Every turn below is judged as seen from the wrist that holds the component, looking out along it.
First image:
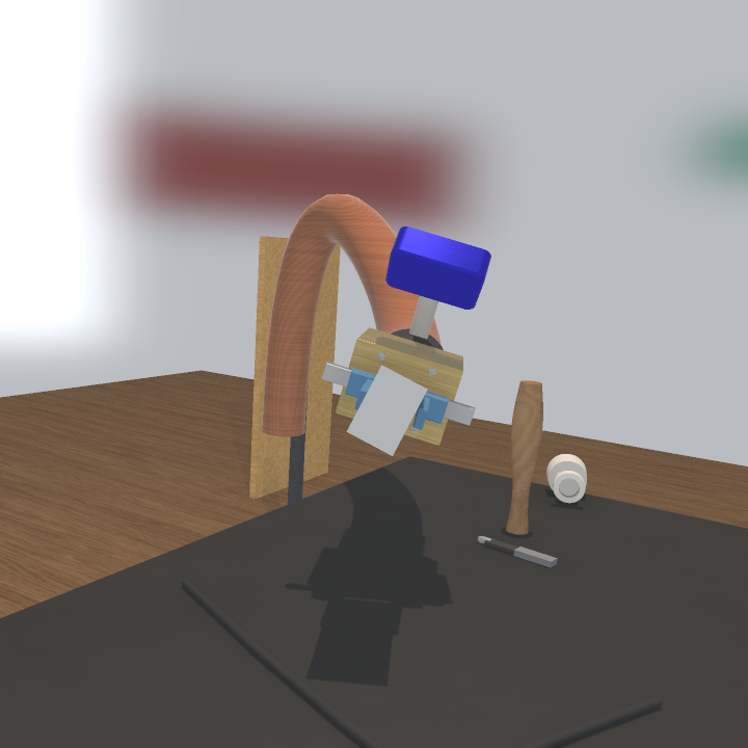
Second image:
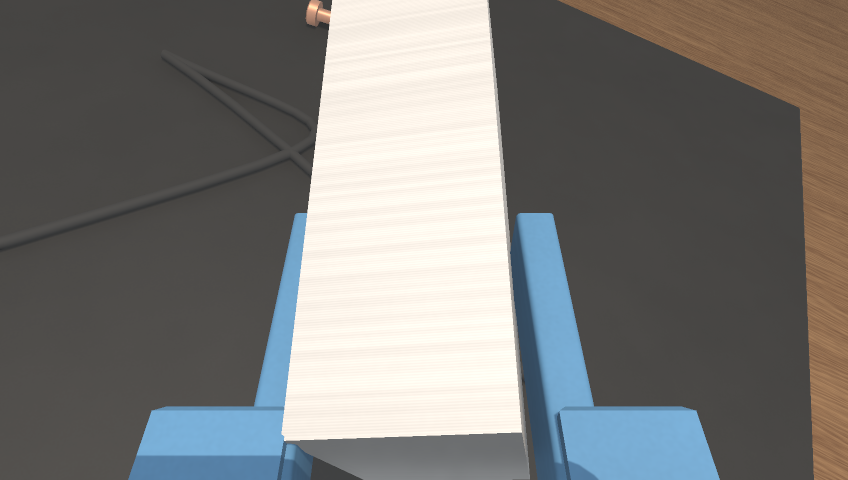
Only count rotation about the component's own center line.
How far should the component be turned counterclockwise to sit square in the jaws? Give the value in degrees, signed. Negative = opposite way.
-10.4

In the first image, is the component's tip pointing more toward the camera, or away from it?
Toward
